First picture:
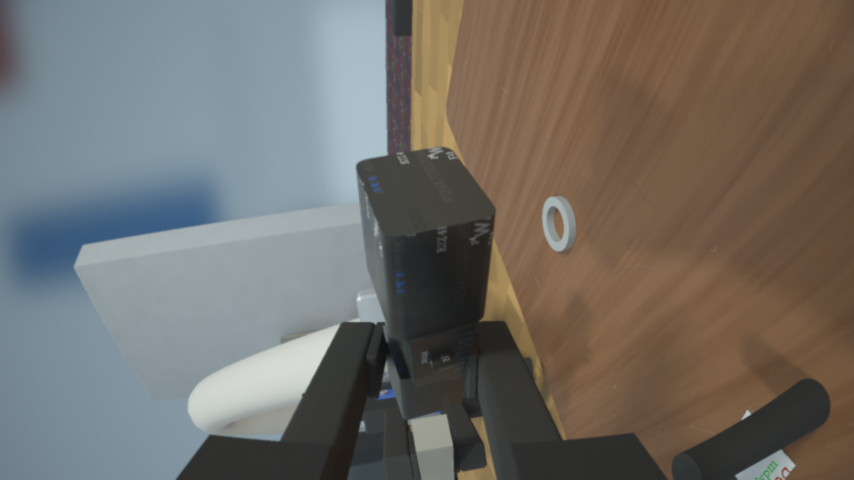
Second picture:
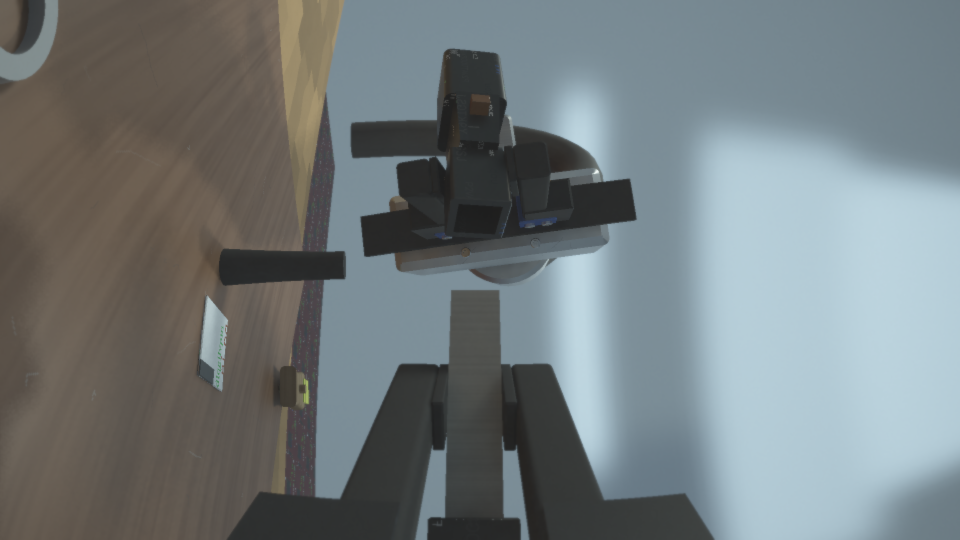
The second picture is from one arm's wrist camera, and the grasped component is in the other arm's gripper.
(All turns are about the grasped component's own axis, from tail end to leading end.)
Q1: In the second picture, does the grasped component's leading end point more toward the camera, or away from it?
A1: toward
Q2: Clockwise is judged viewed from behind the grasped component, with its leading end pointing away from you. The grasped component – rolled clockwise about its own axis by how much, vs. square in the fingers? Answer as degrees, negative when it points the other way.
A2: -18
